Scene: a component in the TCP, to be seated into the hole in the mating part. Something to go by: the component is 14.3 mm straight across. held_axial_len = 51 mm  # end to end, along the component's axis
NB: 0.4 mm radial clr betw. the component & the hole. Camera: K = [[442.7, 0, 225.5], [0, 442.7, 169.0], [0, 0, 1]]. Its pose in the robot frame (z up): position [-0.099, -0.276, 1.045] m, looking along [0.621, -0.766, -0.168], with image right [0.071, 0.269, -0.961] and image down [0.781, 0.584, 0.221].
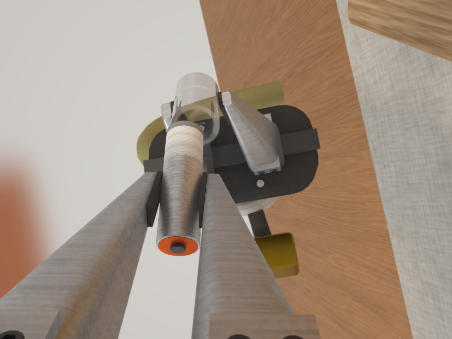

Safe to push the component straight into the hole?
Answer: Not yet. Swing the component's back end 13° closer to the camera, pivoting on its tip. Shift the component 4 mm right and 1 mm farther from the camera. Then slide it straight in.

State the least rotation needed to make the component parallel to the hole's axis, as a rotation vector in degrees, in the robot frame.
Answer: [-2, -3, 13]

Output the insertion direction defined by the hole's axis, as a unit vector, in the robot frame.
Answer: [0.00, -0.97, -0.25]

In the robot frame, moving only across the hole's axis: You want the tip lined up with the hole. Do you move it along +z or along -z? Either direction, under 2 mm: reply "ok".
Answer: -z
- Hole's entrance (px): (195, 126)
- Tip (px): (185, 132)
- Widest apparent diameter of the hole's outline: 37 px
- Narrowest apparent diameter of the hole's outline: 31 px
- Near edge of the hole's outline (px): (196, 110)
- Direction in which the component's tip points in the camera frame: [-0.01, -0.79, 0.62]
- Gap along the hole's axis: 7 mm
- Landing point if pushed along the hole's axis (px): (186, 123)
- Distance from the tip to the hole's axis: 4 mm
